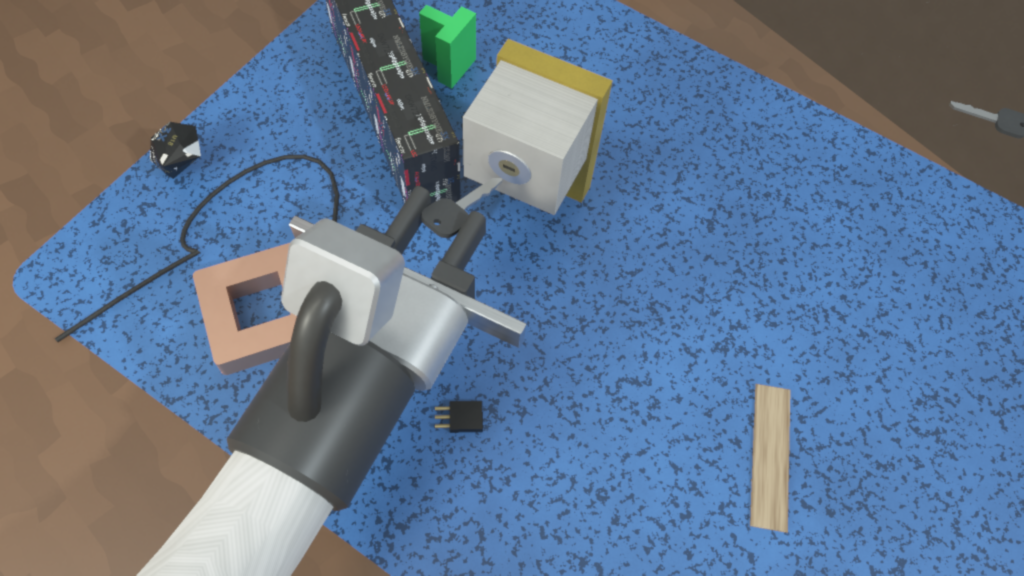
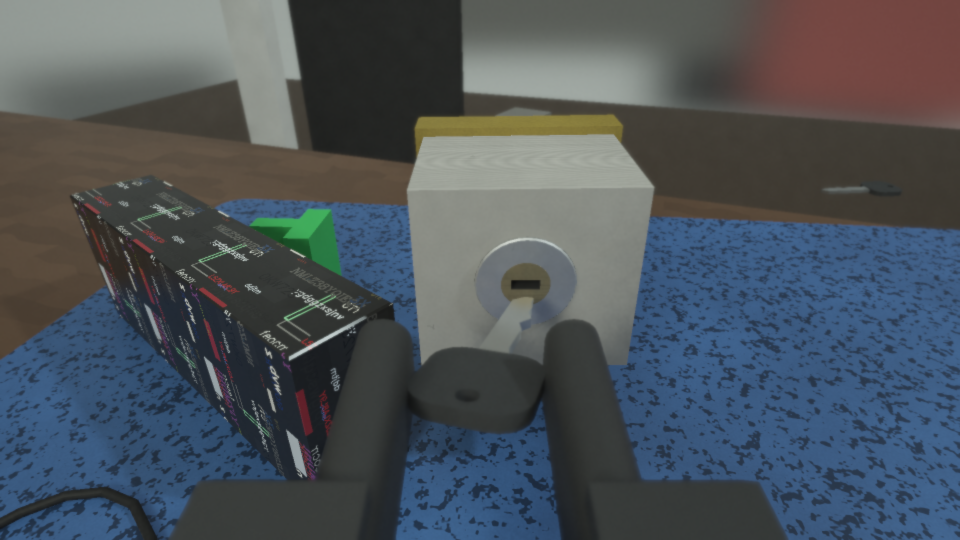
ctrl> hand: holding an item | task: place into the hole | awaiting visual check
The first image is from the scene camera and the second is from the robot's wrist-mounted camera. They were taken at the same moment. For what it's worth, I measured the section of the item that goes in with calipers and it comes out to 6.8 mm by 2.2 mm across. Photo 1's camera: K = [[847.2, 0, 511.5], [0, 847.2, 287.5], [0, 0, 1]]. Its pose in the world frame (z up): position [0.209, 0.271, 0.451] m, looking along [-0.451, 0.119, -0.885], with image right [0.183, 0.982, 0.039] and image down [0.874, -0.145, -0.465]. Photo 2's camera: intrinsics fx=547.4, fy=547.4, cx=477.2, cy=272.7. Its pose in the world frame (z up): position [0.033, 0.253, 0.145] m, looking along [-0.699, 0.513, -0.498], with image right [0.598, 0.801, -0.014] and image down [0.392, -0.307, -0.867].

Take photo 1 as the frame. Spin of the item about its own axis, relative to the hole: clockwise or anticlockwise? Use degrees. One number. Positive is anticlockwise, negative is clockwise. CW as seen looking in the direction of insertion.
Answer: -1
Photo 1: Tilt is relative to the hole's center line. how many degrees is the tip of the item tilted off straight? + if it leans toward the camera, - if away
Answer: -8°
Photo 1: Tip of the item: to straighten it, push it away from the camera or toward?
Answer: Toward
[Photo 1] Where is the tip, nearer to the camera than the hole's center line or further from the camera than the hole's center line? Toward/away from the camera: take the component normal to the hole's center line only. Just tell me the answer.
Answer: Nearer
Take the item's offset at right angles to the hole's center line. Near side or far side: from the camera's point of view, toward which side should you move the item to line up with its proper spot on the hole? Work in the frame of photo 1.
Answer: Far side
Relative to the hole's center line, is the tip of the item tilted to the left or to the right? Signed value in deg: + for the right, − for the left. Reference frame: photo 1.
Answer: 19
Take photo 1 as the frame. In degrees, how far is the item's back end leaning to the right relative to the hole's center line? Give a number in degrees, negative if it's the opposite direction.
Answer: -19
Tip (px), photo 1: [500, 180]
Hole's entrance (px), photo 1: [509, 168]
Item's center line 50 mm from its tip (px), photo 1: [435, 224]
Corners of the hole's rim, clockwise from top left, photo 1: [502, 164], [515, 169], [515, 172], [502, 167]
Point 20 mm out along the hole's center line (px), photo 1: [492, 195]
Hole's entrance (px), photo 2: [525, 284]
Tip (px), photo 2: [529, 301]
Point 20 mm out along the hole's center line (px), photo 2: [532, 330]
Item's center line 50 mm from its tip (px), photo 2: [465, 407]
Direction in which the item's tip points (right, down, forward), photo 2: [0.29, -0.28, 0.92]
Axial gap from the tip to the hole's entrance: 10.1 mm
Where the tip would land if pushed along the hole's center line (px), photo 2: [525, 280]
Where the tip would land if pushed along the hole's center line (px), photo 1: [509, 166]
